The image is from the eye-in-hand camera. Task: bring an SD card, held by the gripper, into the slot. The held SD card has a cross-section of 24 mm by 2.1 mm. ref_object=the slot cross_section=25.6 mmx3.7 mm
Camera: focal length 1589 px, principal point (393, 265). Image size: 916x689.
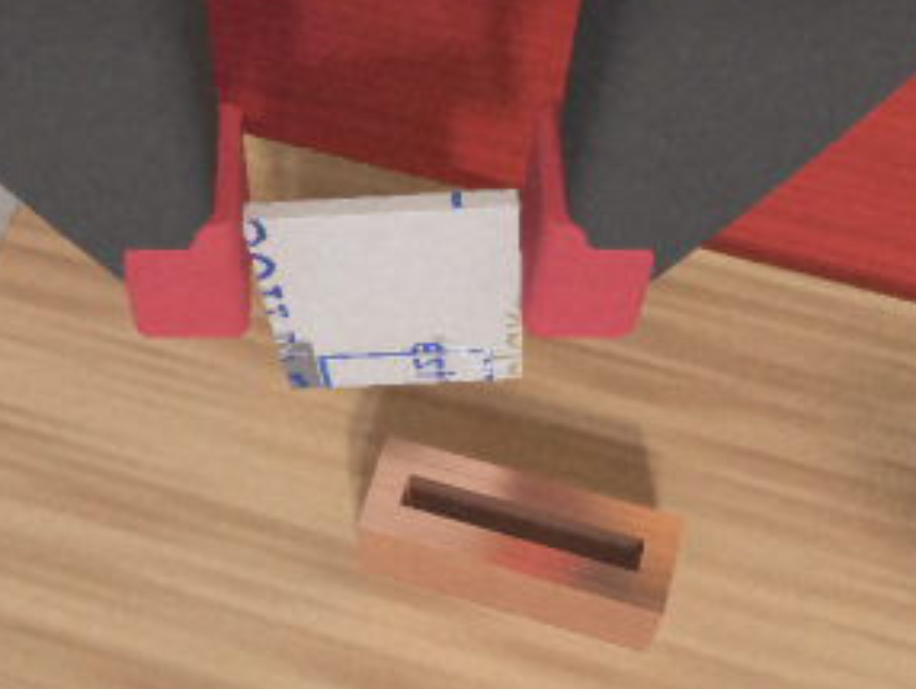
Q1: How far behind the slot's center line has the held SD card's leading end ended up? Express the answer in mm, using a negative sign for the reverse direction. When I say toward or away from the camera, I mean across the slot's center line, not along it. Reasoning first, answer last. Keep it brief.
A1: Leading end at (405, 375), slot at (521, 522)
Gap along the axis ≈ 8.9 mm
Pushed straight in, it lands at (406, 411)
Its miss has a component of 100.5 px away from the viewer
Scale that way ≈ 8.71 px/mm
Offset = 100.5 / 8.71 = 11.5 mm
Final answer: 11.5
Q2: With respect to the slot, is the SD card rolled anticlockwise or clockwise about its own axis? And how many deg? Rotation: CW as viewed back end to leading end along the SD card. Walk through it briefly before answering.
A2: Across its leading end, its midline runs from (291, 380) to (521, 369)
Matched to the slot, that would run from (297, 349) to (518, 402)
So it's rolled about 18° anticlockwise
Final answer: 18 degrees anticlockwise
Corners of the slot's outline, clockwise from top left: (409, 473), (645, 539), (637, 572), (399, 504)
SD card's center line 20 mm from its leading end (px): (390, 276)
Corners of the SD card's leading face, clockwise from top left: (291, 372), (521, 360), (522, 378), (290, 389)
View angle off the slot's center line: 21 degrees
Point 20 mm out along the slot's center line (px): (534, 444)
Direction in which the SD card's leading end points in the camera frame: [0.08, 0.52, 0.85]
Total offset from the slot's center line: 17.5 mm
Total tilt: 4 degrees
